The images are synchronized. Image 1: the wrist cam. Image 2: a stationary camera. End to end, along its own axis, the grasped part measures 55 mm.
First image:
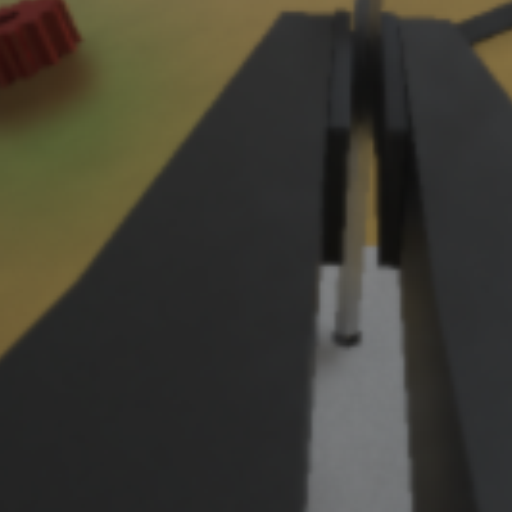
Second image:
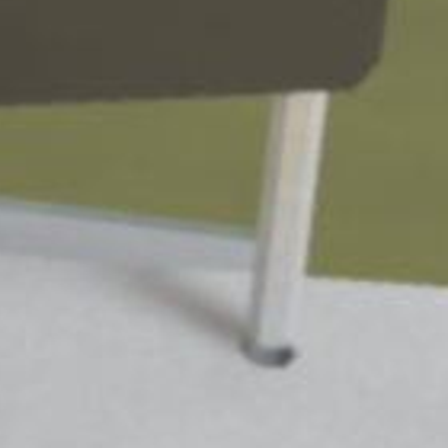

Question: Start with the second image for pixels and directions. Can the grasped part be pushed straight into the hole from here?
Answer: Yes. It's lined up and straight, so guide it straight in.
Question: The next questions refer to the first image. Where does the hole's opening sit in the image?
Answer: (347, 337)
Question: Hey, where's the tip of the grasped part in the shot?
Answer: (346, 329)
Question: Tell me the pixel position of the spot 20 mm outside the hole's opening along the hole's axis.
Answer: (354, 211)
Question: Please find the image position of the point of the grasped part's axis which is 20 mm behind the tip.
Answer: (355, 202)
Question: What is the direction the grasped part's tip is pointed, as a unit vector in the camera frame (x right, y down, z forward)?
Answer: [-0.06, 0.93, 0.37]
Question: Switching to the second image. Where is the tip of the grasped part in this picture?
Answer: (270, 335)
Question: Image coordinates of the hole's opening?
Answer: (267, 350)
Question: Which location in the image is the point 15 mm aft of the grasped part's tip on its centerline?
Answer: (290, 171)
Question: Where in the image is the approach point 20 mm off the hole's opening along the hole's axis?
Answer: (294, 129)
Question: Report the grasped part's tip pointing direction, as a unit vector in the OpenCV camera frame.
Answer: [-0.04, 0.87, 0.50]
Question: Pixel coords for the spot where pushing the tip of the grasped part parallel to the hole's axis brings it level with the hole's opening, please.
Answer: (268, 349)
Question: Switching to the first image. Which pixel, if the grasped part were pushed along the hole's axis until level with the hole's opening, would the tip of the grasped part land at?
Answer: (346, 336)
